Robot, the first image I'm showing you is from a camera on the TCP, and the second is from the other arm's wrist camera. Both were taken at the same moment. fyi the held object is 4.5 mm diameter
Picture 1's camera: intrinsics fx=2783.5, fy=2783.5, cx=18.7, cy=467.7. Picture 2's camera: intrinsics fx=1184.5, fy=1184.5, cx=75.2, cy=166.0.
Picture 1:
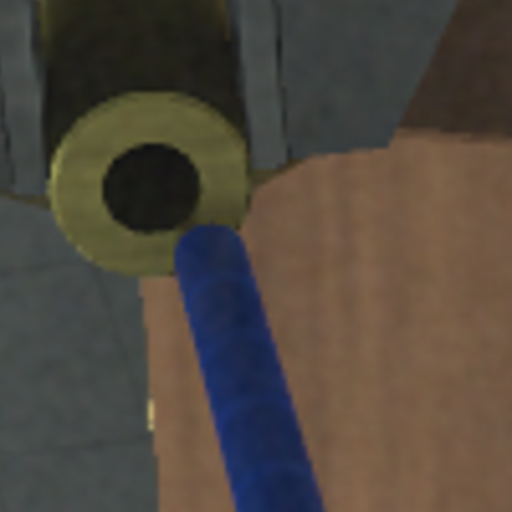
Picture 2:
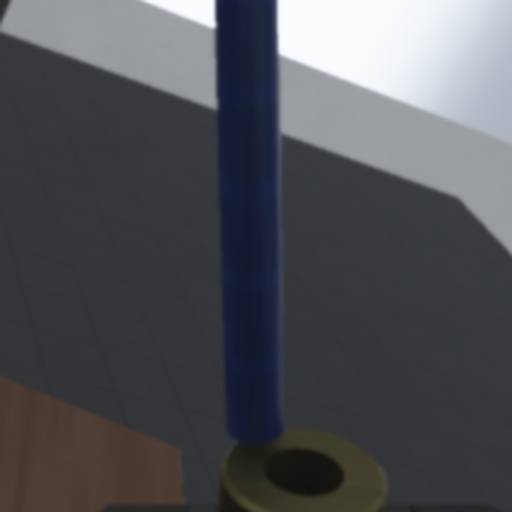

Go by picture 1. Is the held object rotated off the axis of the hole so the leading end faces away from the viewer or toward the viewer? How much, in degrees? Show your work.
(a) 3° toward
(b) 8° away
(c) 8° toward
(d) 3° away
If it were straight, the held object would be seen about 26° from end-on
It's seen about 29° from end-on
Its tail end leans 29 - 26 = 3° away from the viewer, so its leading end points toward the viewer
So: a

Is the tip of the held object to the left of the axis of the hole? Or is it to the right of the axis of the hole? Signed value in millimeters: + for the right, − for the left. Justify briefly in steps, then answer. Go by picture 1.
Leading end at (210, 256), hole at (151, 189)
Gap along the axis ≈ 0.7 mm
Pushed straight in, it lands at (209, 251)
Its miss has a component of 49.6 px to the right
Scale that way ≈ 16.4 px/mm
Offset = 49.6 / 16.4 = 3.0 mm
So: +3.0

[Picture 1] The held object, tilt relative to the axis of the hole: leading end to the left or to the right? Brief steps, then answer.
Leading end at (210, 256)
20 mm back along its center line: (257, 426)
If it were straight, that would be at (232, 413)
The difference has a component of 23.5 px to the right
At about 18.2 px/mm, that's 23.5 / 18.2 = 1.3 mm
Its tail end leans asin(1.3 / 20) = 4° that way, so its leading end points to the left
So: left

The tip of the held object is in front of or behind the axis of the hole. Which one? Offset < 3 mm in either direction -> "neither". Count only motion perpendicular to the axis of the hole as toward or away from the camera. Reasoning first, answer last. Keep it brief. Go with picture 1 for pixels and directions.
Picture 1: leading end at (210, 256), hole at (151, 189)
Picture 2: leading end at (254, 428), hole at (303, 471)
Let g be the gap along the axis, d the offset away from picture 1's camera, and s the offset to the right in picture 1
s ≈ 3.0 mm
In picture 1 it looks 4.5 mm out along the axis: 0.41 g + 0.91 d - 0.02 s = 4.5
In picture 2 it looks 2.8 mm out along the axis: 0.82 g + 0.56 d - 0.14 s = 2.8
Solving: g = 0.7 mm, d = 4.7 mm
So: behind
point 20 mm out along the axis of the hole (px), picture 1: (167, 339)
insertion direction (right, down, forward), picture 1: [0.00, -0.50, 0.87]
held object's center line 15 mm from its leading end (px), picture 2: (251, 252)
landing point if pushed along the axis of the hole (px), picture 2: (254, 436)

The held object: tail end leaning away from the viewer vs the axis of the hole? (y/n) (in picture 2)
yes

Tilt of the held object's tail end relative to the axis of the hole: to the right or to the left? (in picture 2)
left

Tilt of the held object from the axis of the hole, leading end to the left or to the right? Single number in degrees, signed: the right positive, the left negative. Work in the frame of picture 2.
+4
